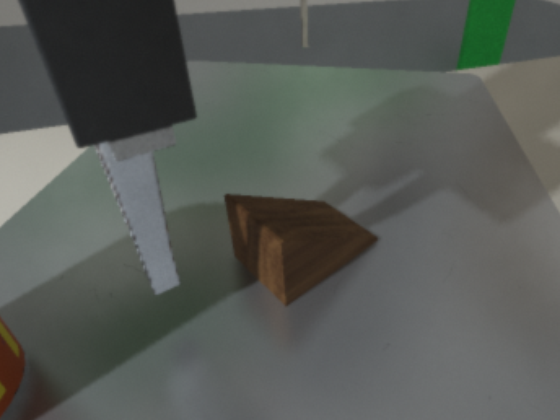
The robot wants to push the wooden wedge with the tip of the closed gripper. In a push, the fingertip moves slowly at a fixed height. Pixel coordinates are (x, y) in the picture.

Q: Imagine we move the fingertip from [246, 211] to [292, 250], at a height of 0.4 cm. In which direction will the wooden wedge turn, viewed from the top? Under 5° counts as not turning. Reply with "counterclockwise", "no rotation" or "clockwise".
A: no rotation
